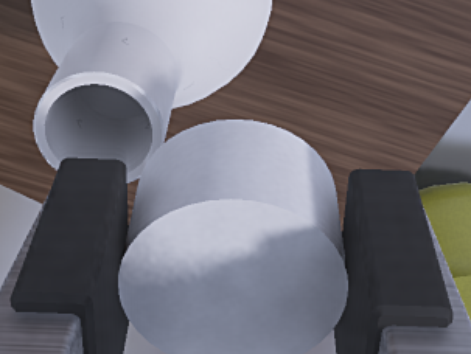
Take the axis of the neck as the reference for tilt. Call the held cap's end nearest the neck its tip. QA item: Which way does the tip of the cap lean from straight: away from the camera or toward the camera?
The tip leans 5° toward the camera.
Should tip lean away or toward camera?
away
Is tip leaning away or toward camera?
toward
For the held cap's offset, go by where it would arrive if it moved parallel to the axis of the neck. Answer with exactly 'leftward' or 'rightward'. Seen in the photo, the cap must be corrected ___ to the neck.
leftward
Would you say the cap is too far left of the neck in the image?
No
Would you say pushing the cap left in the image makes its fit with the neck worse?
No
